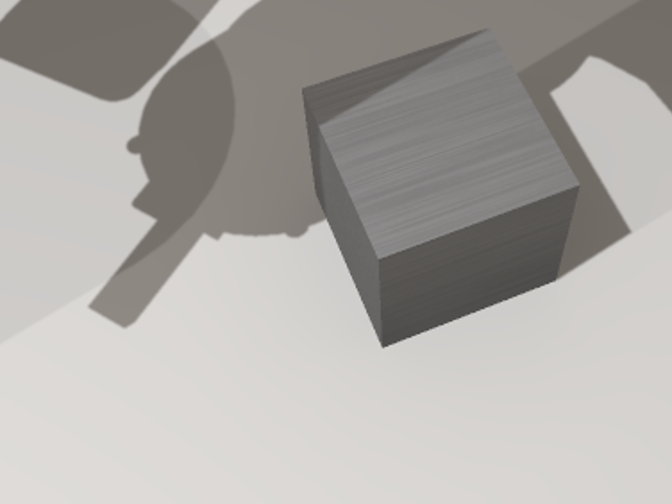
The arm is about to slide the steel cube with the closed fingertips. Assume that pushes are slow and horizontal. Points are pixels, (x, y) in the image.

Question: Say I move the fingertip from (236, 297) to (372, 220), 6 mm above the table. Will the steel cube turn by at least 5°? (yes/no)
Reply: yes
